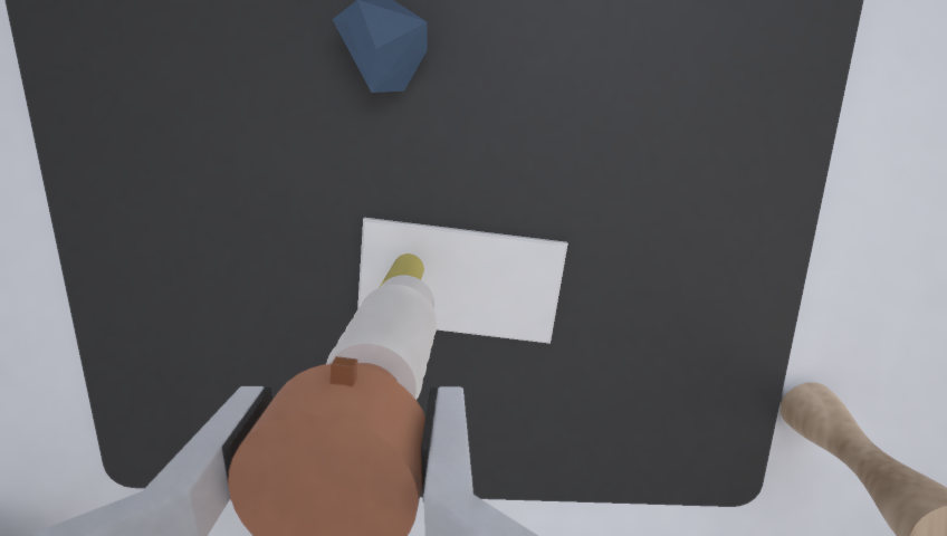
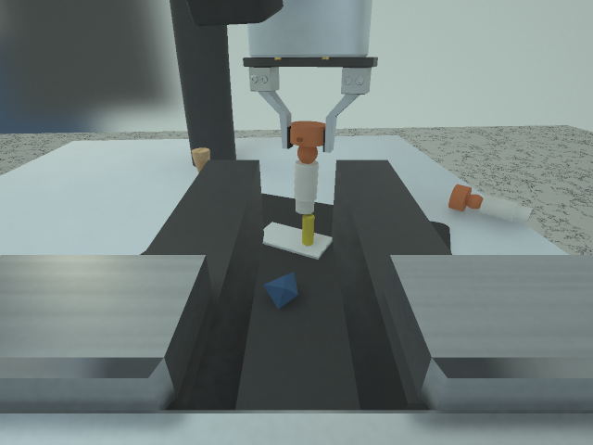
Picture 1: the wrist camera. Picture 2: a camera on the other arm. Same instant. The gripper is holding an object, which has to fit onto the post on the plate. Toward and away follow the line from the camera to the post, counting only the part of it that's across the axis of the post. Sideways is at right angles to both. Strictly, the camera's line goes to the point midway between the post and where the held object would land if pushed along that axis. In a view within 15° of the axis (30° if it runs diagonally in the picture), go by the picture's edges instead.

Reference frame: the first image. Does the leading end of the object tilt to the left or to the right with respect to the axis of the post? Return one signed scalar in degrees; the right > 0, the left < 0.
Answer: 0
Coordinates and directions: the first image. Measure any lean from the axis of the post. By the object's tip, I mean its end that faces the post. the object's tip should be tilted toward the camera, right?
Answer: no
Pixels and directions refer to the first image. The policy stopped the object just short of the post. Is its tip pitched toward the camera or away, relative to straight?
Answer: Its tip is pitched toward the camera.
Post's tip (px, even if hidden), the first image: (394, 297)
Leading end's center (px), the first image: (405, 302)
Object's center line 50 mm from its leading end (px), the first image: (362, 402)
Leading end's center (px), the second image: (304, 210)
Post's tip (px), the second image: (308, 214)
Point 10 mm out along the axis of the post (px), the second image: (308, 204)
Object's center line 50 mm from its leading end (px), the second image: (307, 154)
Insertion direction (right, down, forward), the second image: [0.00, 0.89, 0.46]
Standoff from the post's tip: 3.3 mm
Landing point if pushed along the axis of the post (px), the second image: (304, 213)
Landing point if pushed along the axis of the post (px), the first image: (407, 298)
